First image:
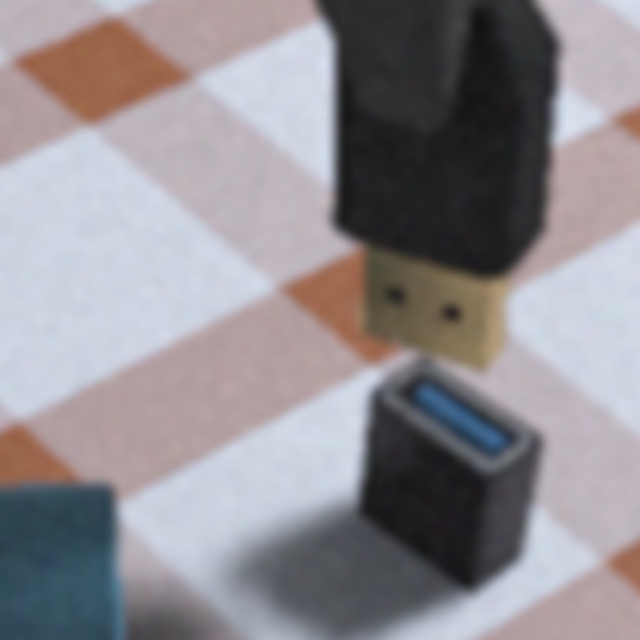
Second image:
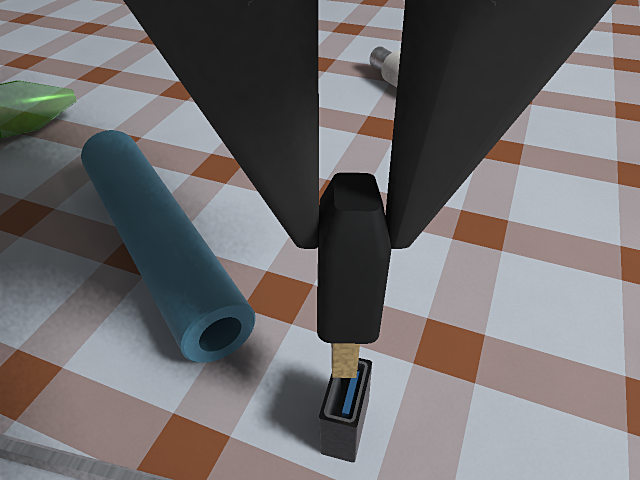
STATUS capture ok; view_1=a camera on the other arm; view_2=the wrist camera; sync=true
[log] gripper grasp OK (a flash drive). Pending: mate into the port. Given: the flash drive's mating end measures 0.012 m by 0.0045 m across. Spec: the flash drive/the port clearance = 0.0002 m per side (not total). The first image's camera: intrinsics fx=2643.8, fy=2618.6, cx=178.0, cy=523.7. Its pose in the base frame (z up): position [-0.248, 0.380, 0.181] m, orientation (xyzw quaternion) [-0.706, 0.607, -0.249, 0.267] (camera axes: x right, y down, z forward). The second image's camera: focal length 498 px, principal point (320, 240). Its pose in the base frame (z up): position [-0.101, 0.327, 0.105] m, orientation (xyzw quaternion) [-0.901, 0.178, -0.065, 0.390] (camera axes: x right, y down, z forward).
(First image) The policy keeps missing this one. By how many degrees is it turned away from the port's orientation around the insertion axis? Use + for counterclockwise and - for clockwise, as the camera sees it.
15.7°
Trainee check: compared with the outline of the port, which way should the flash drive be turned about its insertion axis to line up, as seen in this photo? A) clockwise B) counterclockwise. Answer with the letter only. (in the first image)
A
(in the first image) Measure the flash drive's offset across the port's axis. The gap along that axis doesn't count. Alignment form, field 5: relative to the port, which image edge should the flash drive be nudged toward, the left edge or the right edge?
Right edge
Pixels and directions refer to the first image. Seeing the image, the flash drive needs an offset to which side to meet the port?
The right
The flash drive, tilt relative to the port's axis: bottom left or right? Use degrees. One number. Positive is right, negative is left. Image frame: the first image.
3.9
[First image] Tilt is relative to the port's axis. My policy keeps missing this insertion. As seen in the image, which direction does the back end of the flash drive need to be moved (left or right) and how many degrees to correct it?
Right, 3.9 degrees
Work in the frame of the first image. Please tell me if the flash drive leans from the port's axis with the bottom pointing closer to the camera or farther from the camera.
Closer
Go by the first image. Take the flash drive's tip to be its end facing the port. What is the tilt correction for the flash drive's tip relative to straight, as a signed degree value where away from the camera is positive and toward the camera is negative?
+4.2°
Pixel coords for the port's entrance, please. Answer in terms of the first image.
(456, 415)
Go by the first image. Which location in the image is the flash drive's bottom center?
(432, 342)
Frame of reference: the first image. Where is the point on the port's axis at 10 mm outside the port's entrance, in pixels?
(468, 334)
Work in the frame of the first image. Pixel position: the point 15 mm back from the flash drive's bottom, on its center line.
(439, 201)
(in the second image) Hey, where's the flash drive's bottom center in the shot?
(343, 352)
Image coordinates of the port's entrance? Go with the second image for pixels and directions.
(346, 388)
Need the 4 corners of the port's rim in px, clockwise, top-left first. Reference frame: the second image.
(341, 359), (365, 364), (351, 420), (326, 413)
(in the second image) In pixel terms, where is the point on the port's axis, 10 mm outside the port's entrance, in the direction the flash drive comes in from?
(347, 360)
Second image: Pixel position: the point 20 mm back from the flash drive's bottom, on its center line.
(349, 275)
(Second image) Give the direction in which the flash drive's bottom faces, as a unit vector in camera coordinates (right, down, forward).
[-0.02, 0.78, 0.62]
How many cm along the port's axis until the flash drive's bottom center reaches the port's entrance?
0.8 cm
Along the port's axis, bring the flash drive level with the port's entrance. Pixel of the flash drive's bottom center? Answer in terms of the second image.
(342, 375)
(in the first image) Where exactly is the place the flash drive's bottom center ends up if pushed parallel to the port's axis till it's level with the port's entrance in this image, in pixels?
(423, 408)
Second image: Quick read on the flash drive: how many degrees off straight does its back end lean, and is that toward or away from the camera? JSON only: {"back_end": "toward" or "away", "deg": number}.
{"back_end": "away", "deg": 5.2}
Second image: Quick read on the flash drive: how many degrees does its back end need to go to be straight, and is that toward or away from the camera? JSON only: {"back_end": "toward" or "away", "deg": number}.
{"back_end": "toward", "deg": 5.2}
